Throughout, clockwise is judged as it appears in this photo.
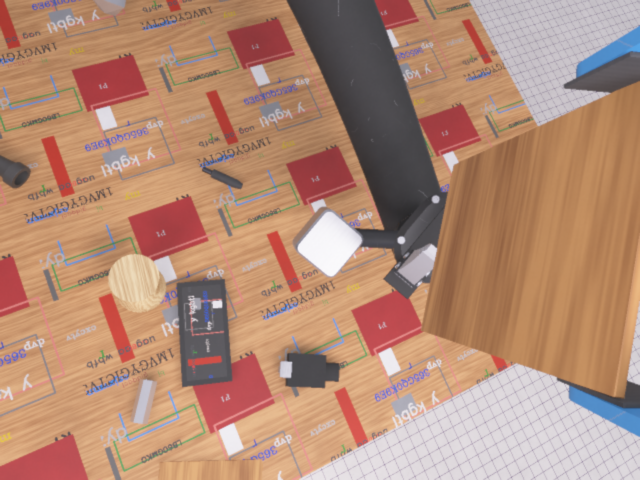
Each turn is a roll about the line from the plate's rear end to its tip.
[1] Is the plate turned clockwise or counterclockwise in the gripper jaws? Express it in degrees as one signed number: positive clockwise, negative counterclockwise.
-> 11
